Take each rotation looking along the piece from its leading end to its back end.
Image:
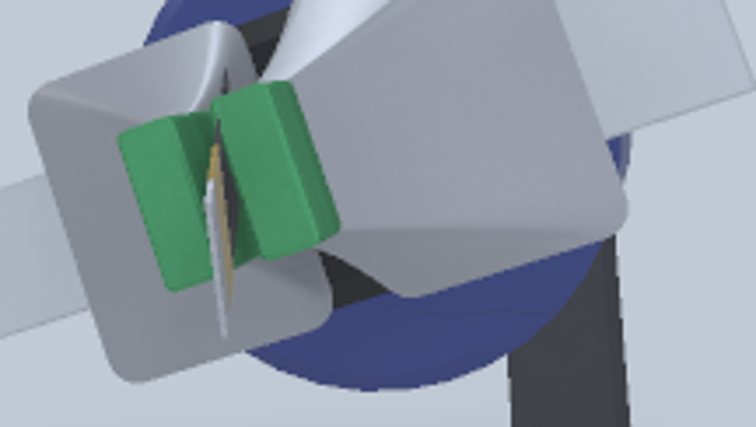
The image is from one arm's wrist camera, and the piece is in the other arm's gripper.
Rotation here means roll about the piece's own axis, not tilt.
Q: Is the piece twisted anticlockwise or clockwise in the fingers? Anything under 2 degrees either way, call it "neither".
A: Clockwise
